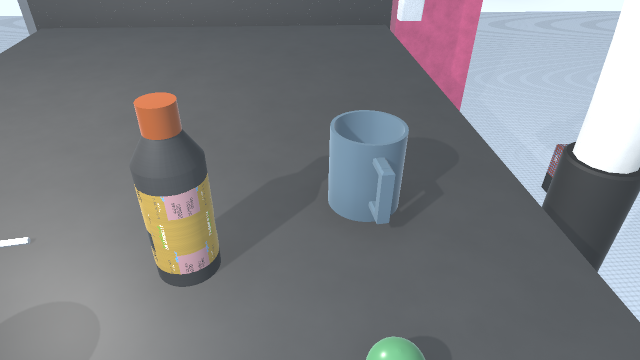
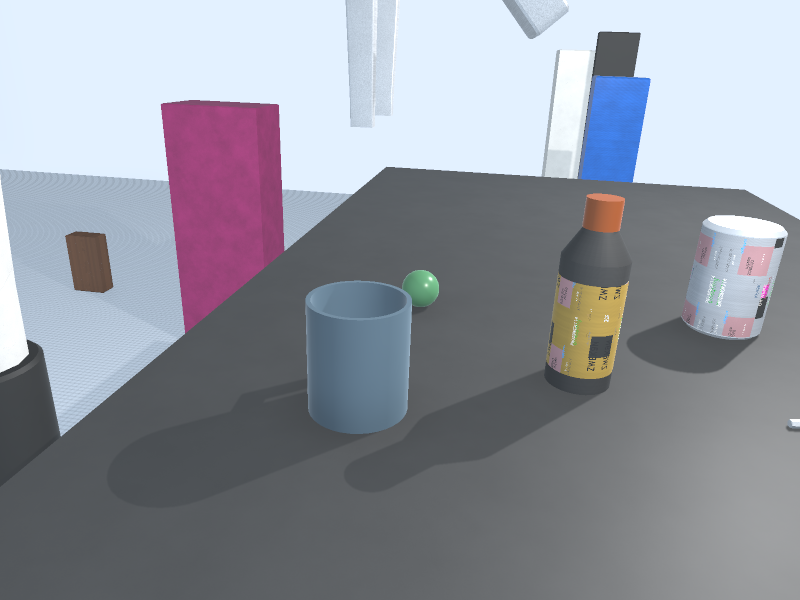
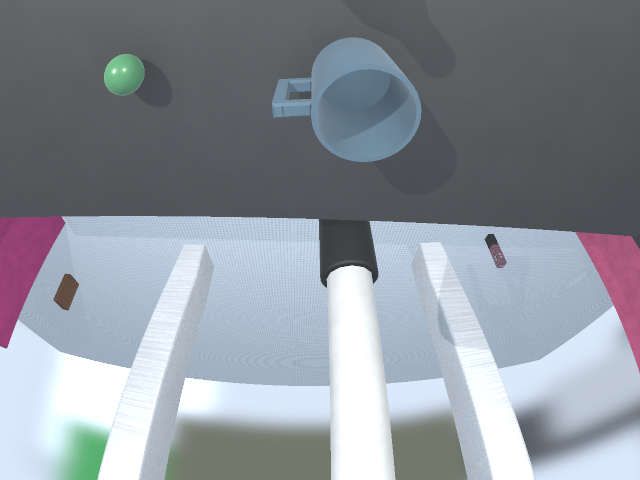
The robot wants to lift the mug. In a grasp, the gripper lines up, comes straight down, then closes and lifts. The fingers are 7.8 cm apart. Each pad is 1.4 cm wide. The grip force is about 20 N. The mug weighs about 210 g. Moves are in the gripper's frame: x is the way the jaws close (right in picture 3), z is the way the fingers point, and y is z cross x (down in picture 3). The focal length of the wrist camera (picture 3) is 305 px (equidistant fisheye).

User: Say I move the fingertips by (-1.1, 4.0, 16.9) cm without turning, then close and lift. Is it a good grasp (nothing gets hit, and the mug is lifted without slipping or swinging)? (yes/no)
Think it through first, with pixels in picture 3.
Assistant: Open fingertips: (255, 130) and (344, 129)
Their height above the table: 3.8 cm
Way in: a finger hits the mug at (350, 155).
Answer: no
